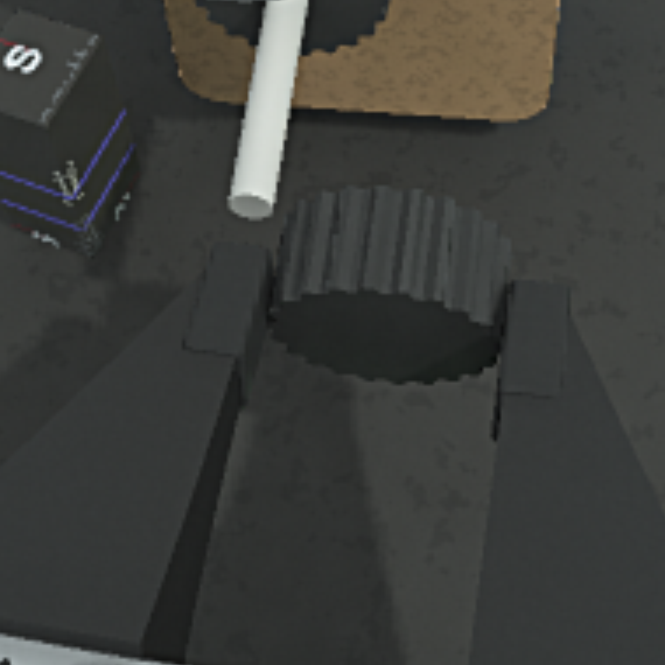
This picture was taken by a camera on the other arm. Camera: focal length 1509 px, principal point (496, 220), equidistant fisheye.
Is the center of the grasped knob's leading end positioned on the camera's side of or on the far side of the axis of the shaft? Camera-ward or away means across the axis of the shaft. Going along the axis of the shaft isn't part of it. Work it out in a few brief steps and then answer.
Leading end at (396, 242), shaft at (250, 206)
Gap along the axis ≈ 4.7 mm
Pushed straight on, it lands at (400, 211)
Its miss has a component of 15.9 px towards the camera
Scale that way ≈ 3.93 px/mm
Offset = 15.9 / 3.93 = 4.0 mm
So: camera's side
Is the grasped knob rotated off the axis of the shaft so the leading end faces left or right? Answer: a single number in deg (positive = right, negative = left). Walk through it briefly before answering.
Leading end at (396, 242)
10 mm back along its center line: (387, 311)
If it were straight, that would be at (389, 309)
The difference has a component of 1.4 px left
At about 7.86 px/mm, that's 1.4 / 7.86 = 0.2 mm
Its tail end leans asin(0.2 / 10) = 1° that way, so its leading end points right
So: 1
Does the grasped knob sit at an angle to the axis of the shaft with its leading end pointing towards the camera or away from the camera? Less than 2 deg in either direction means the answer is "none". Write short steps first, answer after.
If it were straight, the grasped knob would be seen about 59° from end-on
It's seen about 63° from end-on
Its tail end leans 63 - 59 = 4° away from the camera, so its leading end points towards the camera
So: towards
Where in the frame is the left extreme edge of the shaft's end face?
(228, 203)
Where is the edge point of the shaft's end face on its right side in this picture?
(272, 209)
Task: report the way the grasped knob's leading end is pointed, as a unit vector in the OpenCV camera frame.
[0.09, -0.88, 0.47]
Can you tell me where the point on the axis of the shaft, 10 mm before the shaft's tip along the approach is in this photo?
(239, 271)
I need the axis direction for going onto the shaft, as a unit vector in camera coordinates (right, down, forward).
[0.06, -0.85, 0.52]
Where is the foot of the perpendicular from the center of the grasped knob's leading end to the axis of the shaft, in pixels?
(245, 236)
